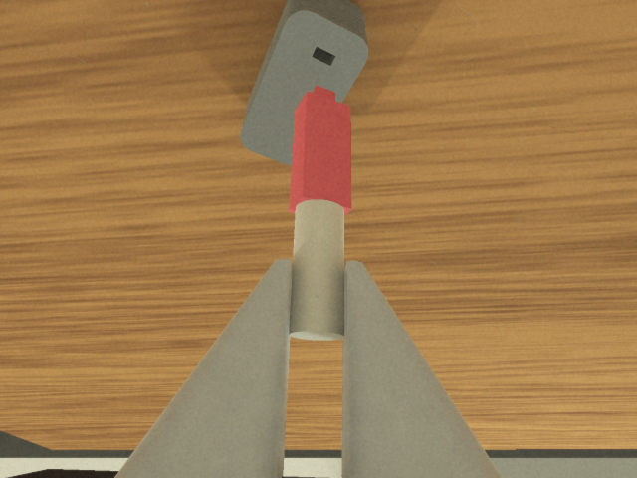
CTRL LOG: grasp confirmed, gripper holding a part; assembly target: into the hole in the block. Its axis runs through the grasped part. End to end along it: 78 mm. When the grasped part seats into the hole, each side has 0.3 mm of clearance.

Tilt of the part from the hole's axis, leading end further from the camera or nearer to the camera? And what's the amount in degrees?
16 degrees nearer
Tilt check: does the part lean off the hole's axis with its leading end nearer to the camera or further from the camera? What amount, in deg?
16 degrees nearer
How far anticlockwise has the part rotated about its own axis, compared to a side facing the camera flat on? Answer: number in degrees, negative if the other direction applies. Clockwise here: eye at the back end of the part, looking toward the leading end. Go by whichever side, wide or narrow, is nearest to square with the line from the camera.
-25
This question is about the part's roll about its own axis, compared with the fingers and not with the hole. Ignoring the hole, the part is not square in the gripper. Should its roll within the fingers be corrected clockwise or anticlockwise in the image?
Anticlockwise
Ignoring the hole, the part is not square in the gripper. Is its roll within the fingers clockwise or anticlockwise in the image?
Clockwise
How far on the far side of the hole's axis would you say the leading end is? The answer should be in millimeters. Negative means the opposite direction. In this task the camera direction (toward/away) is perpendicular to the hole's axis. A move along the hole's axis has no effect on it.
0
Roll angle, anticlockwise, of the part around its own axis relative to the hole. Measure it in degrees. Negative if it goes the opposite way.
0
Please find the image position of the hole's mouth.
(323, 56)
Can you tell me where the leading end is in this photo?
(323, 91)
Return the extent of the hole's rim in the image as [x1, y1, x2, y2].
[311, 46, 336, 65]
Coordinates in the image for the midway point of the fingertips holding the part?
(318, 266)
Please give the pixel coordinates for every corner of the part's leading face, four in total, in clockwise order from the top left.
(315, 84), (335, 91), (330, 98), (311, 91)
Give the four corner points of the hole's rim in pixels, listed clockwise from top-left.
(316, 46), (336, 55), (330, 65), (311, 56)
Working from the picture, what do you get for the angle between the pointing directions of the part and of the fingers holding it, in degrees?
0
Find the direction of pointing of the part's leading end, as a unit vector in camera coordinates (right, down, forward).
[0.03, -0.92, 0.39]
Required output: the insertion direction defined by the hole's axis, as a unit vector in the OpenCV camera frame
[0.02, -0.78, 0.63]
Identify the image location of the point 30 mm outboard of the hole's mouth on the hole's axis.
(322, 104)
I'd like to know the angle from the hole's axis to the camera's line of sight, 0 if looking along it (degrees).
27
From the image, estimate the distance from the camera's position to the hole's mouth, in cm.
16.1 cm
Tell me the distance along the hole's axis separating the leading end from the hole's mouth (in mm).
23
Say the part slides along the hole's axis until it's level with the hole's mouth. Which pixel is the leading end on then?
(324, 56)
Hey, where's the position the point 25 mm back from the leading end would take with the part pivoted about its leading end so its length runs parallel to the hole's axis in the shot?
(321, 140)
